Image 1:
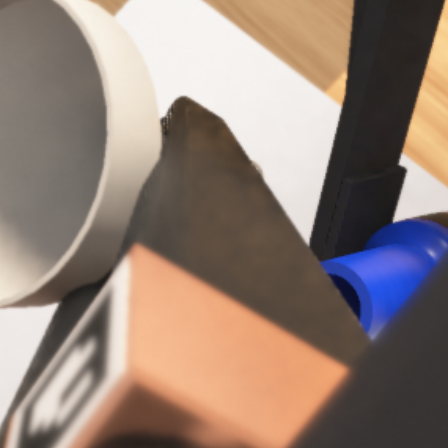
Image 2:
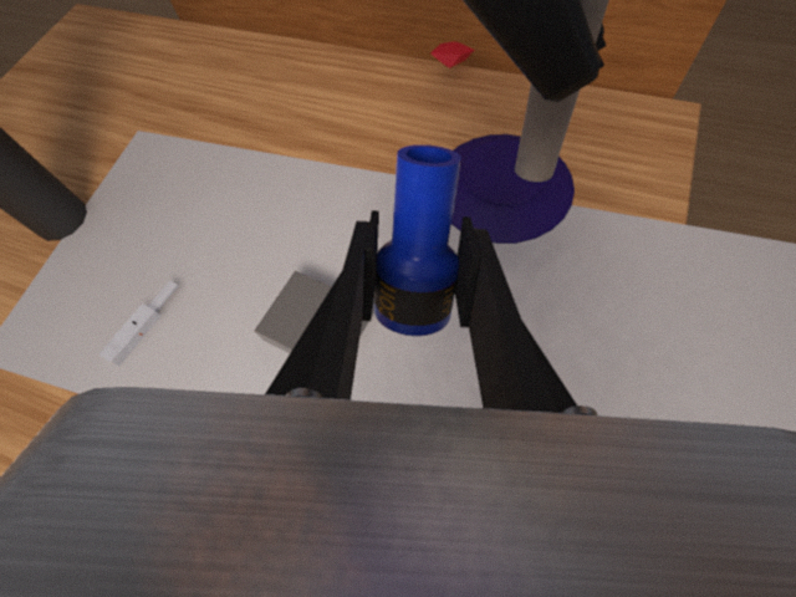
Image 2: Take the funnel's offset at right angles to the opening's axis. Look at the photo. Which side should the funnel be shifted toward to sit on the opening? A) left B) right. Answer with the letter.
A
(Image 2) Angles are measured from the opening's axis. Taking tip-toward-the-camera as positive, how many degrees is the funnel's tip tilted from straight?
-11 degrees
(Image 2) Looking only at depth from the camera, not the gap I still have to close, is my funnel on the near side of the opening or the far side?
It's on the near side.
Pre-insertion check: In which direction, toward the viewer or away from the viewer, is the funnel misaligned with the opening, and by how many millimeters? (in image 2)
Toward the viewer, 11.3 mm
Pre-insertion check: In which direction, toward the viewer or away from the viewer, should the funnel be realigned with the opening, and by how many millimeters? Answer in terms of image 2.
Away from the viewer, 11.3 mm
